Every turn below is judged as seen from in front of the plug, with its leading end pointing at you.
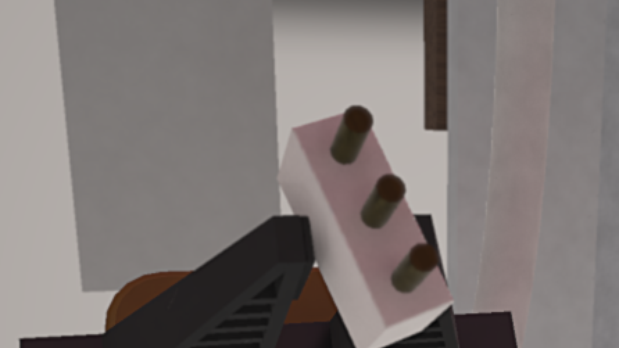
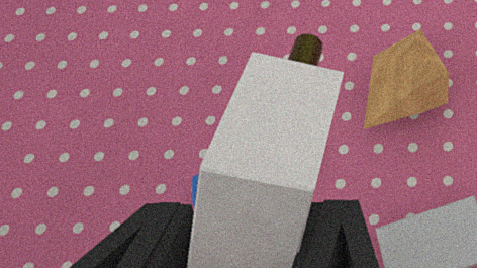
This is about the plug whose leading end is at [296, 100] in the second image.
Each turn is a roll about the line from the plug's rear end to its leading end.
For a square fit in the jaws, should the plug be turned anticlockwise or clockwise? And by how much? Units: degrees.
Clockwise, 18°
